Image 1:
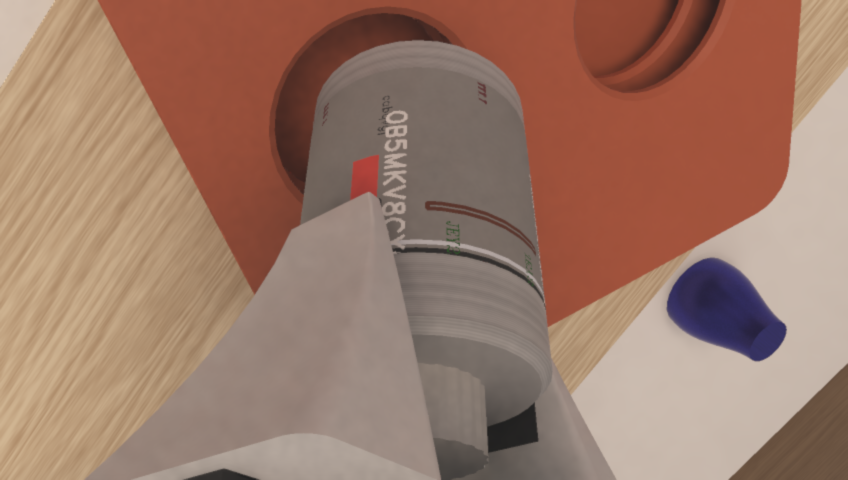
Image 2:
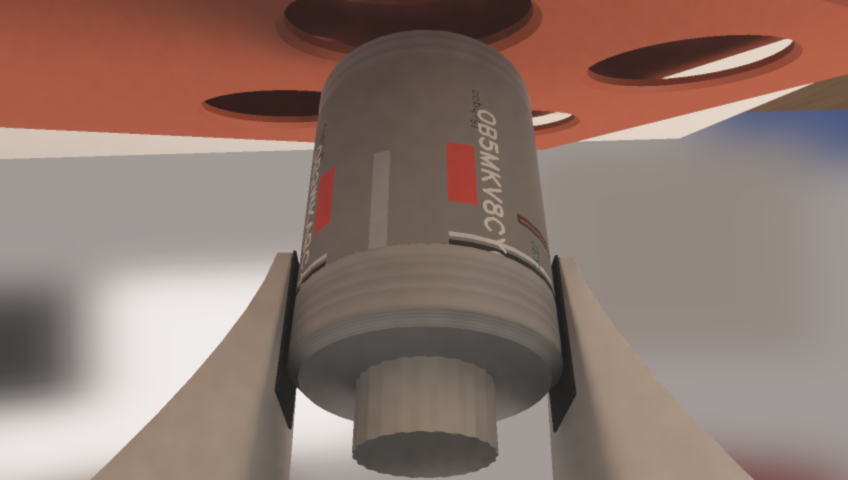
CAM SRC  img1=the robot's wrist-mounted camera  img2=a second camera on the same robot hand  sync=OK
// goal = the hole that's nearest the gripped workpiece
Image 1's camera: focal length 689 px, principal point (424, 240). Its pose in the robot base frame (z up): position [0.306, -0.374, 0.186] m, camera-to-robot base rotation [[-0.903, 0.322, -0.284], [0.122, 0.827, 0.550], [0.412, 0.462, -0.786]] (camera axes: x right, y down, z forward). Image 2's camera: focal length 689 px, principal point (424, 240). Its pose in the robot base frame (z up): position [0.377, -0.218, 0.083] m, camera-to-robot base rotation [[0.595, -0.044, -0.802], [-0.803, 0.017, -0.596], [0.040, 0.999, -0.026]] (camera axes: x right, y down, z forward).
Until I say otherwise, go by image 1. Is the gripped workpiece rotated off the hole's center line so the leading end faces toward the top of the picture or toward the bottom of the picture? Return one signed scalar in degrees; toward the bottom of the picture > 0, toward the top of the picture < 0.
-24

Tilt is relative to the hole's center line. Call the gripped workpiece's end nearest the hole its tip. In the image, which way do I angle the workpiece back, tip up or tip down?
Tip down

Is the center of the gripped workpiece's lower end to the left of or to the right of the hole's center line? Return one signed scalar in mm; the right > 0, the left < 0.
3

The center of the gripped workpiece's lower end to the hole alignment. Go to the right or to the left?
left

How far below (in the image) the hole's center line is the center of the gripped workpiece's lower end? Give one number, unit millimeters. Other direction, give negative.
-7

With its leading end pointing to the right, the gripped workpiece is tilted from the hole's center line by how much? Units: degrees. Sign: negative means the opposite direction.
22

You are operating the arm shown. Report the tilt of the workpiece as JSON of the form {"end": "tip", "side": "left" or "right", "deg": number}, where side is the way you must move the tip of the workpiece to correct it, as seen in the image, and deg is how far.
{"end": "tip", "side": "left", "deg": 22}

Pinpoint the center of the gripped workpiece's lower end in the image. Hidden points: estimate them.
(419, 118)

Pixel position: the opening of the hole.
(382, 124)

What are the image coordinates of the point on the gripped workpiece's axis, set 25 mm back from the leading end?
(418, 204)

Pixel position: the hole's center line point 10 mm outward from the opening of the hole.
(397, 138)

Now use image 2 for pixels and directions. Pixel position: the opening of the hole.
(409, 29)

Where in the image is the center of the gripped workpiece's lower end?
(424, 109)

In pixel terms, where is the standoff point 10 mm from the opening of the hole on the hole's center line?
(411, 75)

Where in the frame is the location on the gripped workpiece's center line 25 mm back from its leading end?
(424, 196)

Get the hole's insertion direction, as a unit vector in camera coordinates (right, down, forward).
[-0.04, -1.00, 0.03]

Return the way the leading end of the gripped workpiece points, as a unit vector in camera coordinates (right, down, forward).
[0.00, -0.82, 0.58]

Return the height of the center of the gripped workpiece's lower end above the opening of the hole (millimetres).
16

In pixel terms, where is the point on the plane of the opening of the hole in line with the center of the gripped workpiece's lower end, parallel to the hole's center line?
(422, 39)

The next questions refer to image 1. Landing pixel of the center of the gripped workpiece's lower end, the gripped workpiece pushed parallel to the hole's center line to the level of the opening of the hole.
(392, 97)
